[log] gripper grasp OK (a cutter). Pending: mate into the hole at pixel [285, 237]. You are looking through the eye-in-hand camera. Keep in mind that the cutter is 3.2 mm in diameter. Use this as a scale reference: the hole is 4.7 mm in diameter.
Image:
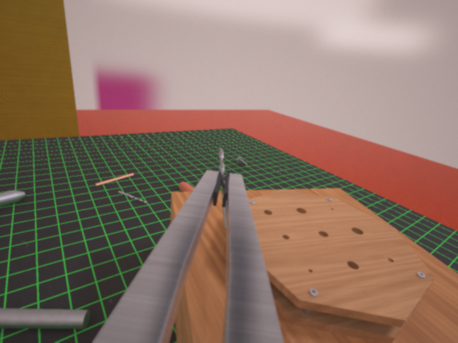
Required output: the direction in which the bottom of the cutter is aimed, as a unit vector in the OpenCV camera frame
[0.07, 0.98, 0.16]
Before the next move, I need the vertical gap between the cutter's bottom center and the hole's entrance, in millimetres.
4
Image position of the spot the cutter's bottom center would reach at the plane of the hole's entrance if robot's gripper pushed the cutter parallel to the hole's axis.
(225, 231)
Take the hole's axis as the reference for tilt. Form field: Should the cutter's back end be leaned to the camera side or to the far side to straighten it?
The back end should be leaned 11.6° to the camera side.
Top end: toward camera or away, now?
away
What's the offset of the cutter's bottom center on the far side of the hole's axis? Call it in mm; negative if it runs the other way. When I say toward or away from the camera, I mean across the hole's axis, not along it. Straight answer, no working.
-10
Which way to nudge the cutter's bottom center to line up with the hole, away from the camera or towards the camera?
Away
